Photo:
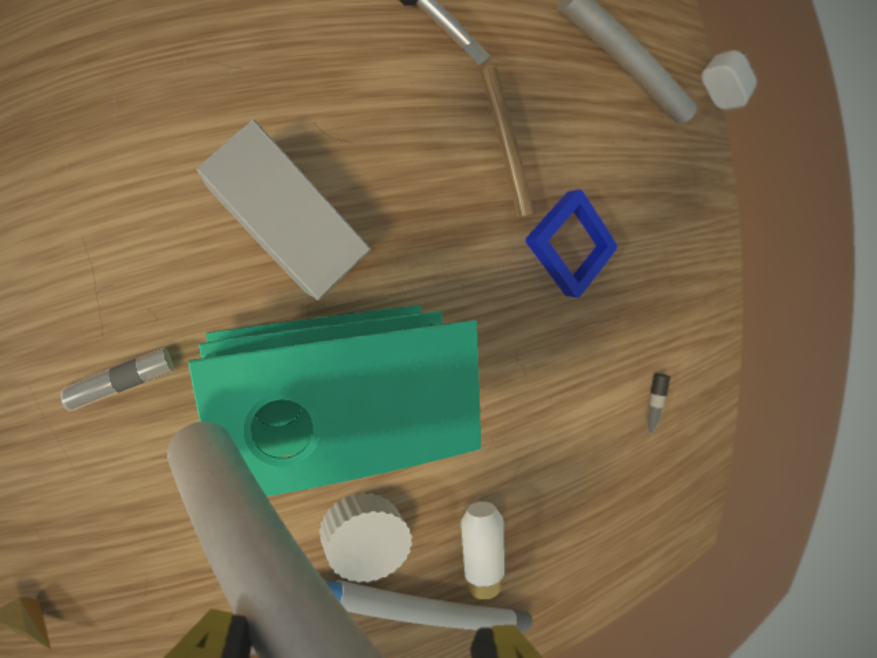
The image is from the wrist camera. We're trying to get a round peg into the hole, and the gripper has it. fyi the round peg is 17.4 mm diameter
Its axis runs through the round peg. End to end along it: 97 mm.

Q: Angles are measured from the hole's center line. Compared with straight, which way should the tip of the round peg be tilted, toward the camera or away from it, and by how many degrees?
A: Away from the camera, 14°
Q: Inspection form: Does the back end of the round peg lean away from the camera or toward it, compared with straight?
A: The back end leans 14° away from the camera.
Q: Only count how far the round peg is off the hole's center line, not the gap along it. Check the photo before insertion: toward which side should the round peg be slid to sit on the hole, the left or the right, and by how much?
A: The right, 21.7 mm
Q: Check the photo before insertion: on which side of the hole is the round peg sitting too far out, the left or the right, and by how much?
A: The left, 21.7 mm
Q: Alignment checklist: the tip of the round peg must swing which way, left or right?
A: right
